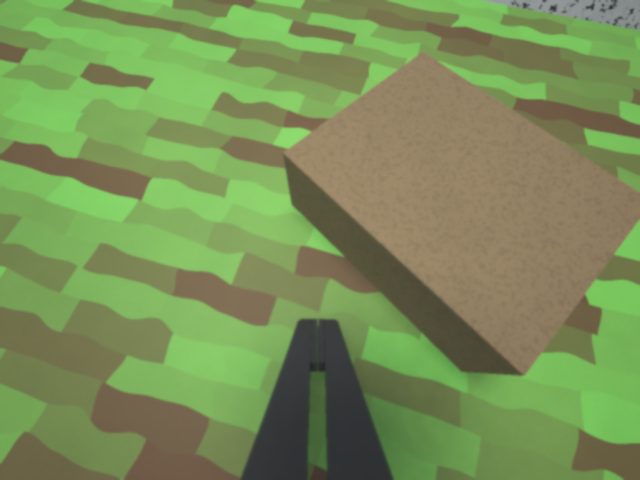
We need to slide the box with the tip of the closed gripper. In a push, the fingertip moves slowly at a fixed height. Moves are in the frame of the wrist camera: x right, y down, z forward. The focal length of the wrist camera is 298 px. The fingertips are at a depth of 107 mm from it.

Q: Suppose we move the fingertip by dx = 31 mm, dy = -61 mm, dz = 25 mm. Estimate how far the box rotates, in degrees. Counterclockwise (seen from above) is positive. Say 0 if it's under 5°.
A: -30

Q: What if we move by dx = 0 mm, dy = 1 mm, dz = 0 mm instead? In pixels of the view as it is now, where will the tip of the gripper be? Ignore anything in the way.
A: [317, 324]

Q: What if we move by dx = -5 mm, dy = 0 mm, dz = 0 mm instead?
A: [305, 322]
